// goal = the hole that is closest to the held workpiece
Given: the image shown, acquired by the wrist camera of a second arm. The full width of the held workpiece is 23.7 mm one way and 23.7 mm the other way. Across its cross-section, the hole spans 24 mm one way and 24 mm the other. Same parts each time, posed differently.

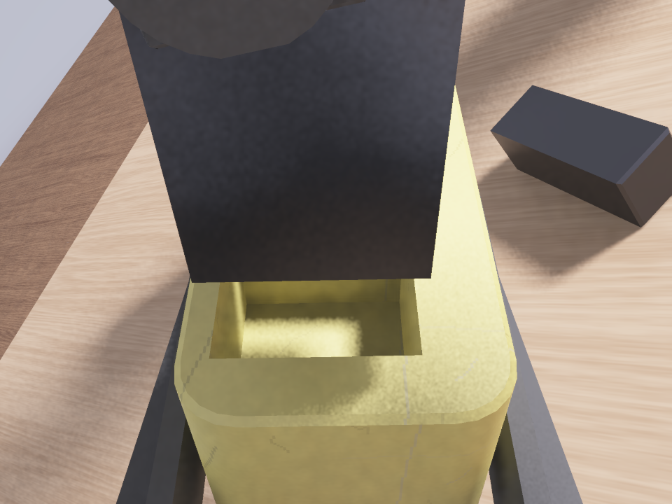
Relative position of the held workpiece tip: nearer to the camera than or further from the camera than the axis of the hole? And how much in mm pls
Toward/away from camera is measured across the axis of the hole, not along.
0.1 mm further
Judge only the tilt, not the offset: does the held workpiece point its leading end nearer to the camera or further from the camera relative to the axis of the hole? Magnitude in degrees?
1 degree further
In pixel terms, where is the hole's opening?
(316, 276)

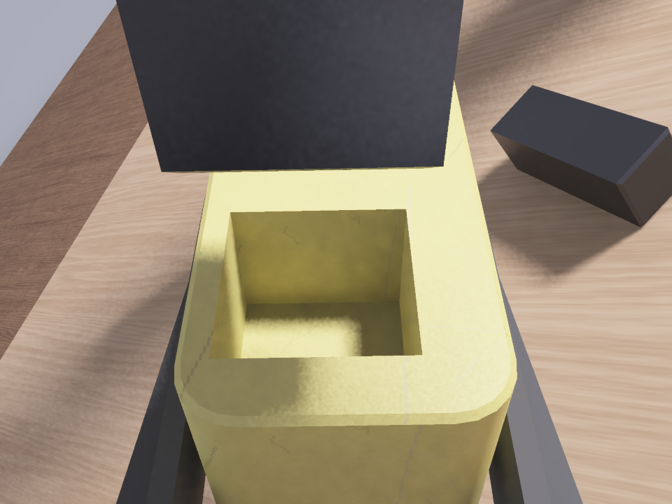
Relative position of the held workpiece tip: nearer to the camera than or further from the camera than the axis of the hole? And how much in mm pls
0.0 mm
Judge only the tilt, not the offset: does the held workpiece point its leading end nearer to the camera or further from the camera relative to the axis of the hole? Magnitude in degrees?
0 degrees
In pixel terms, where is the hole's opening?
(316, 276)

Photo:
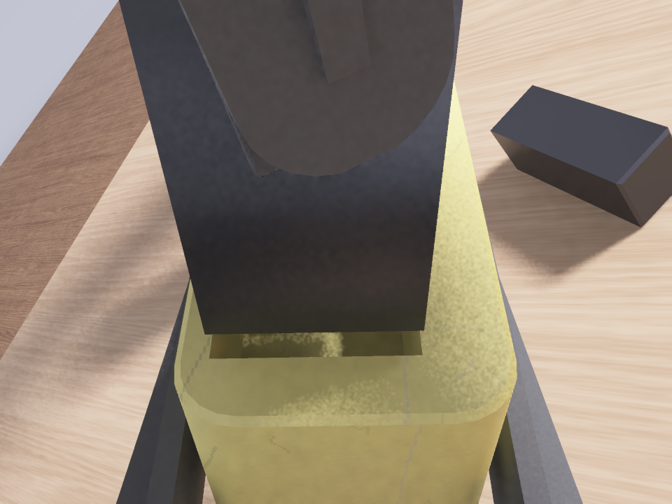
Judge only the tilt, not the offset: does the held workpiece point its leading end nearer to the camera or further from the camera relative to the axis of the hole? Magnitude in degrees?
1 degree nearer
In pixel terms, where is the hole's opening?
(316, 276)

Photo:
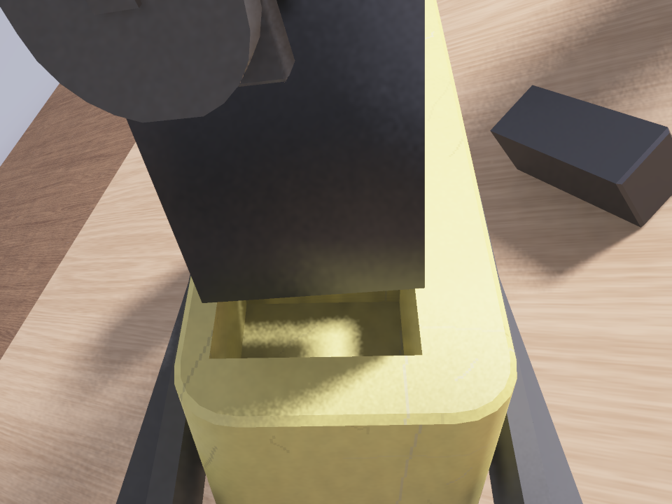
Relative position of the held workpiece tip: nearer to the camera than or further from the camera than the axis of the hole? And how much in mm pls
1.9 mm further
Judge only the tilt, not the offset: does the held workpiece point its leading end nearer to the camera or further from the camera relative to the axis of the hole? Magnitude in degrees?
2 degrees further
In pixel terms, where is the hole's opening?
(316, 276)

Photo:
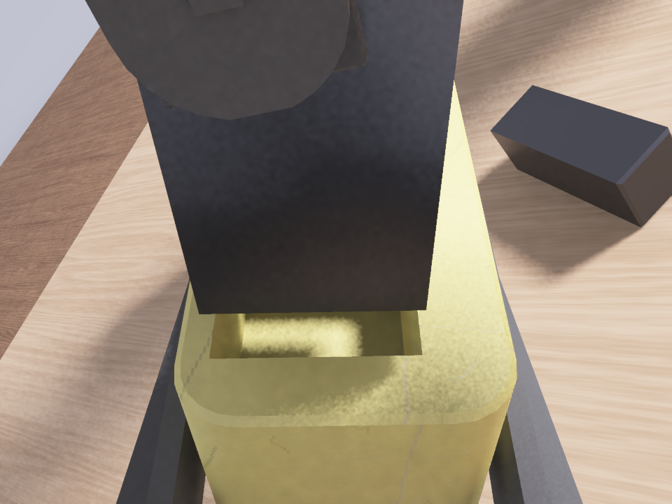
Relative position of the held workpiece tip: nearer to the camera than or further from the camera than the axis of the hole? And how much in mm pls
0.0 mm
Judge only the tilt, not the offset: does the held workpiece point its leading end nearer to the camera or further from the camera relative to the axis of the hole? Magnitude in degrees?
0 degrees
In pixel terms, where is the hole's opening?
(316, 276)
